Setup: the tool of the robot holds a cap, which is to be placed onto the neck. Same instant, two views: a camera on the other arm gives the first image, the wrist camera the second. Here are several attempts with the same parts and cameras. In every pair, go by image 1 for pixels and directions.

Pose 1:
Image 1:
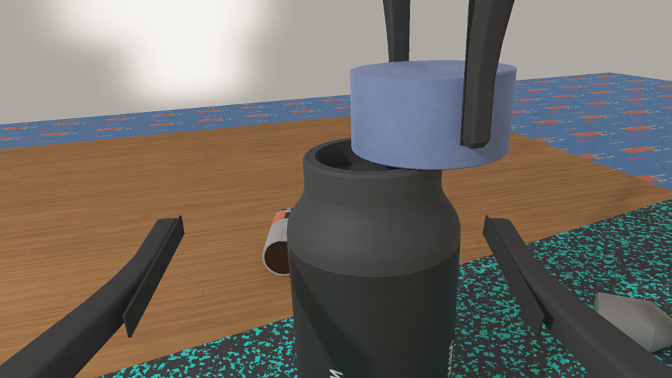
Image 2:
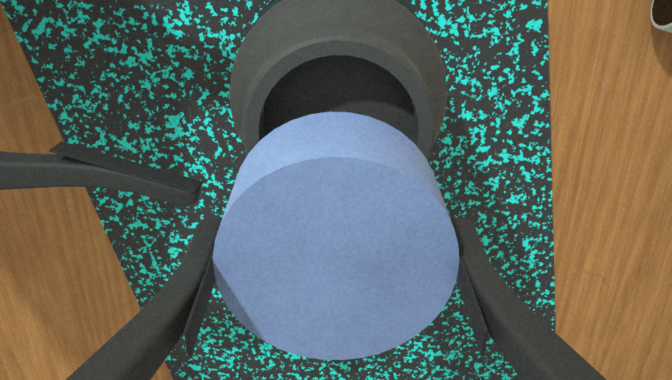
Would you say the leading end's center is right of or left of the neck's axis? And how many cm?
1.8 cm right
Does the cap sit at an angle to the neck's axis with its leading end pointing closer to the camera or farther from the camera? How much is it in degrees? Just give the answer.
0.4° closer
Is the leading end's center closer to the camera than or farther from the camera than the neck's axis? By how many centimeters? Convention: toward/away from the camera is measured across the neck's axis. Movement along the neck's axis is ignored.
0.6 cm farther
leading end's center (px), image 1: (427, 146)
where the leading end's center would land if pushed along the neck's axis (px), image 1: (427, 147)

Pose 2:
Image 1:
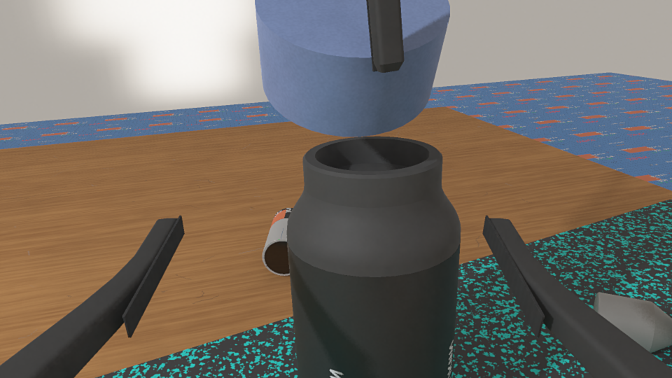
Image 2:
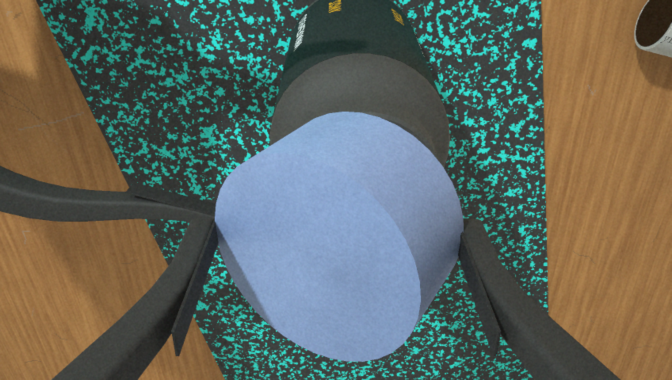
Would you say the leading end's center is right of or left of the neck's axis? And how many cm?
0.7 cm left
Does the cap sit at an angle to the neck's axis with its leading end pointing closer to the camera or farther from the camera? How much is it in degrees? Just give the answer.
29.6° farther
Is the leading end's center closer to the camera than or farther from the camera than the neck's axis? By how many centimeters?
0.3 cm closer
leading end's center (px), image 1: (347, 78)
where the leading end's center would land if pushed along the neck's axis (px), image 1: (349, 156)

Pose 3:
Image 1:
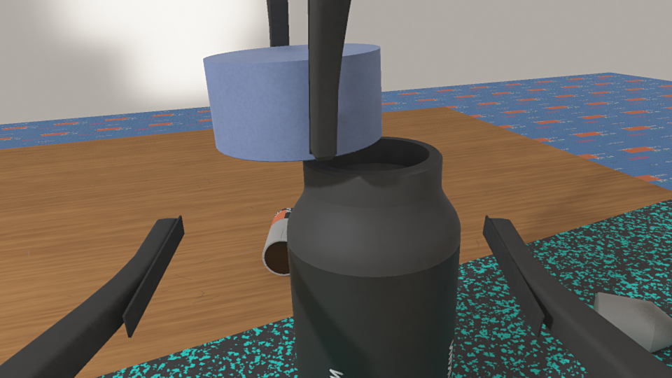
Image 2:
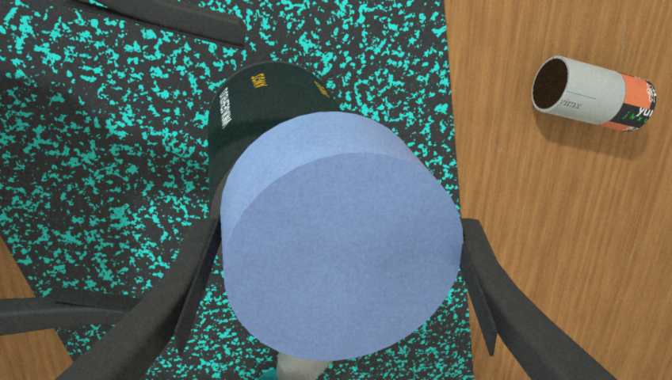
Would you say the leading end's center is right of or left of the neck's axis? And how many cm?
2.2 cm left
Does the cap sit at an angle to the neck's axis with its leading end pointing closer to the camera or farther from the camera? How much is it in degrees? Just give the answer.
0.3° farther
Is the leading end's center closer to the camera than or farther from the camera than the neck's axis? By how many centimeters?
0.6 cm closer
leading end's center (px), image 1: (299, 136)
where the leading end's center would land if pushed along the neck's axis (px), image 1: (301, 161)

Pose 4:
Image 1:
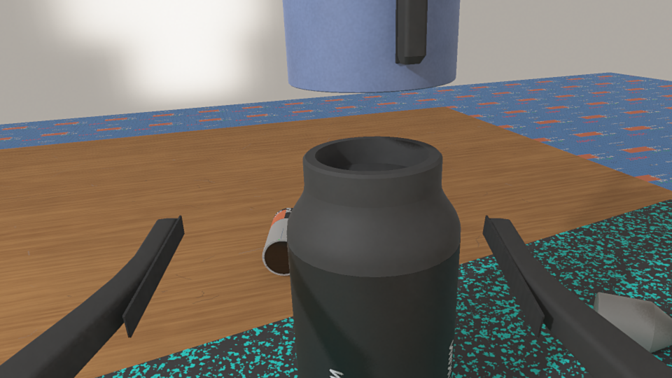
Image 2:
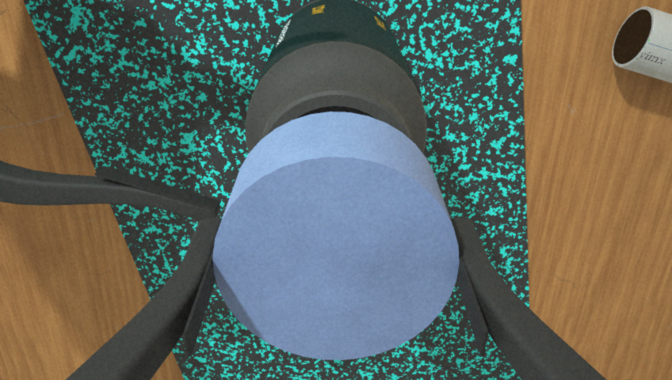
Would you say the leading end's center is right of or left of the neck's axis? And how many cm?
0.0 cm
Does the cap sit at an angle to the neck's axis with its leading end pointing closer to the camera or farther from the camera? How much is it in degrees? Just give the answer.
0.0°
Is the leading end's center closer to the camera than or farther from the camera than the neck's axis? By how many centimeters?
0.0 cm
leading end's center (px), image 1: (371, 79)
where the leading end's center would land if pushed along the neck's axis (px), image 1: (371, 153)

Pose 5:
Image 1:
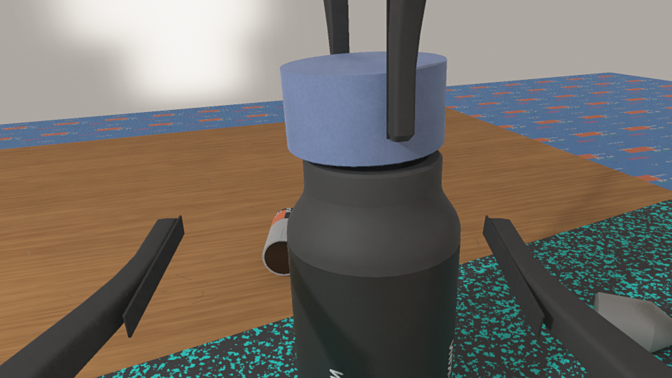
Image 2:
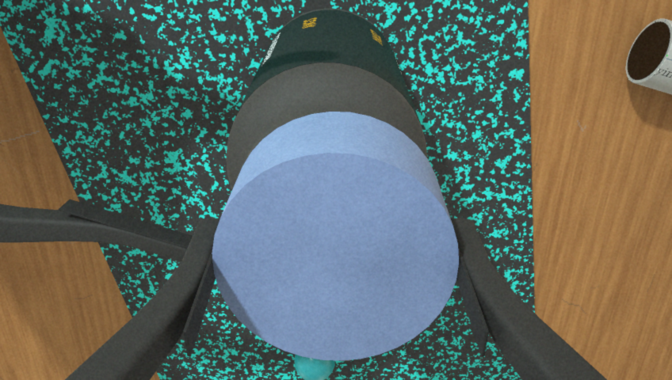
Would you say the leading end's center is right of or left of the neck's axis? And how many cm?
0.2 cm left
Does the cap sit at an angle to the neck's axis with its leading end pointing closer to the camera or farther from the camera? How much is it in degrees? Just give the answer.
1.5° farther
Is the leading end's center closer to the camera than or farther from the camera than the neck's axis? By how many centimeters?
0.2 cm farther
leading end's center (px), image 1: (365, 140)
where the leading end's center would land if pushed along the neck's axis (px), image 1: (365, 151)
